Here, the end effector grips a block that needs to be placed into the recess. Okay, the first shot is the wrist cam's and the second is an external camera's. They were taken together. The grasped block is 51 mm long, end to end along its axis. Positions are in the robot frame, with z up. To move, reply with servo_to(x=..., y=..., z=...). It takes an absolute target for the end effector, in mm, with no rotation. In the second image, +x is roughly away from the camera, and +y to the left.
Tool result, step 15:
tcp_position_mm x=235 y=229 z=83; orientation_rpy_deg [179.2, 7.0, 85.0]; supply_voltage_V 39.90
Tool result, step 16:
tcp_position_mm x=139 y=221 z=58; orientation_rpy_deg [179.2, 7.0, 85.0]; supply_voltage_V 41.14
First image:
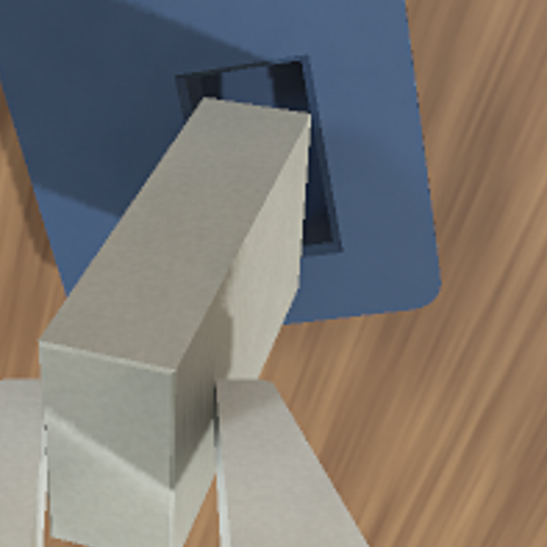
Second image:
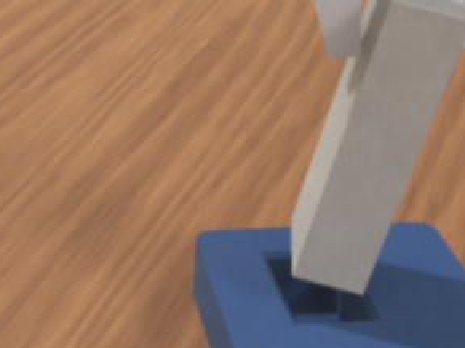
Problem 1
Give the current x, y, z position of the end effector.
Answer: x=139 y=221 z=58
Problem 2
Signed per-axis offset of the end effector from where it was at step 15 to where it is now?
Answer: x=-96 y=-8 z=-25
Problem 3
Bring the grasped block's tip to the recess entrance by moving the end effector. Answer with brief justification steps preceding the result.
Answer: Now at x=139 y=221 z=58
Move by x=-1 y=1 z=-6
x: 139 - 1 = 138
y: 221 + 1 = 222
z: 58 - 6 = 52
Answer: servo_to(x=138, y=222, z=52)
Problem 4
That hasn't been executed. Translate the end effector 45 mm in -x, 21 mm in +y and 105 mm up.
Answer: servo_to(x=94, y=242, z=163)
